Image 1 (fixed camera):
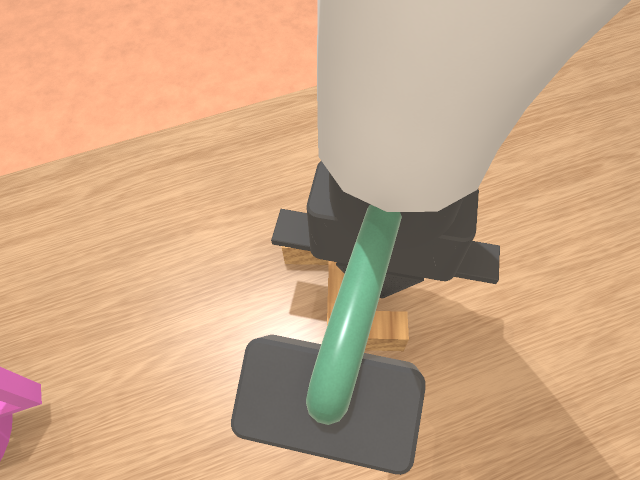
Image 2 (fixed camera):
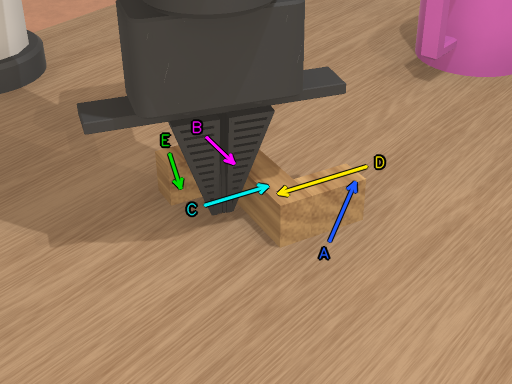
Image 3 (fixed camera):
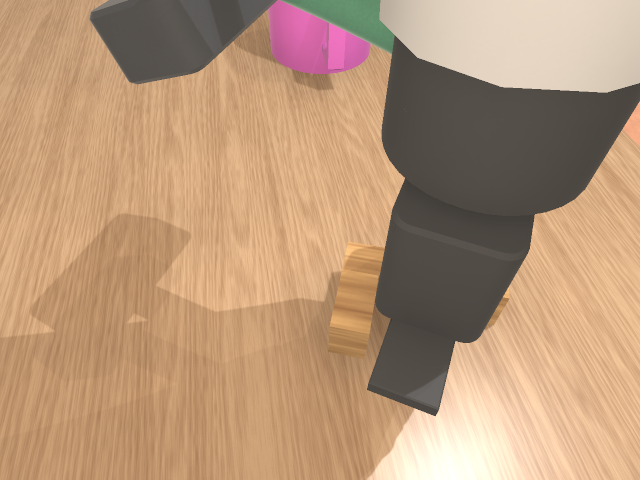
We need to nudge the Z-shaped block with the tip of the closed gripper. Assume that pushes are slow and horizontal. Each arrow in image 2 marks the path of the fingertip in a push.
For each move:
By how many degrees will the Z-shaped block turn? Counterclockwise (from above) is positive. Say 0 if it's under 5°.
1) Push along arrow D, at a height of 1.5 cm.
-27
